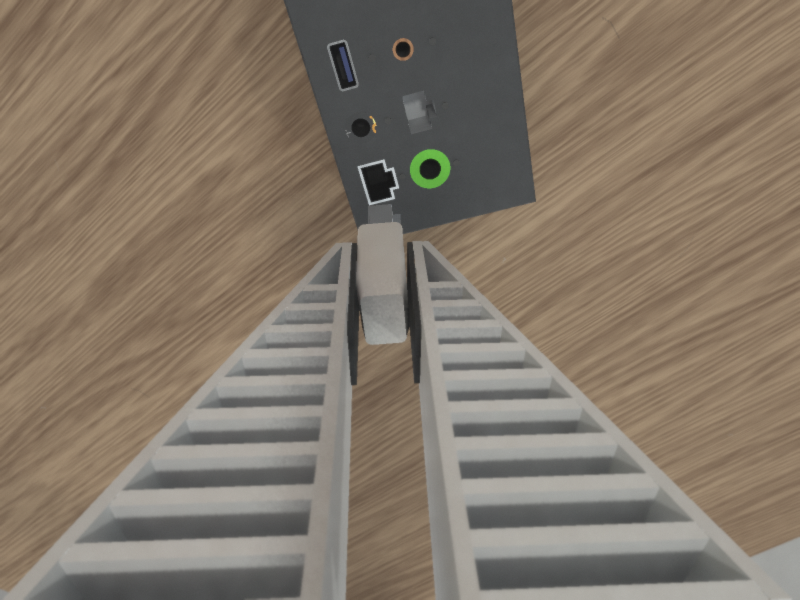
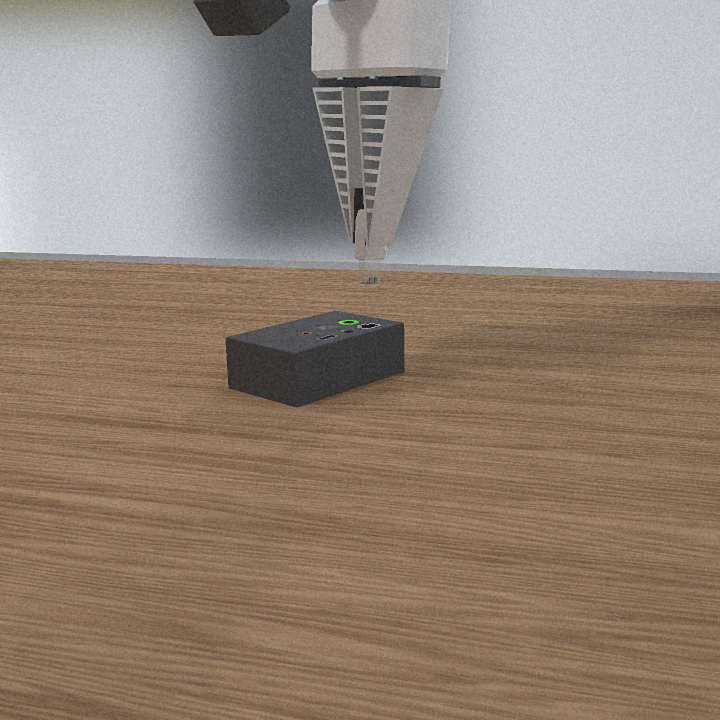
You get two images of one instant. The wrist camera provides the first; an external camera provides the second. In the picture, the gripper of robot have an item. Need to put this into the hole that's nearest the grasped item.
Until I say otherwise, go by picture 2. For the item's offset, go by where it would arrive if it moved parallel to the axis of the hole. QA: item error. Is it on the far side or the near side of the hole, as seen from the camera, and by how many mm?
Far side, 1.4 mm
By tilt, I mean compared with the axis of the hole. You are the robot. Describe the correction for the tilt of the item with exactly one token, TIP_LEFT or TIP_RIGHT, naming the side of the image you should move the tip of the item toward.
TIP_RIGHT
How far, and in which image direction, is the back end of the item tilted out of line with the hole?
3° to the right
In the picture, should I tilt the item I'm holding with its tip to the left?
No
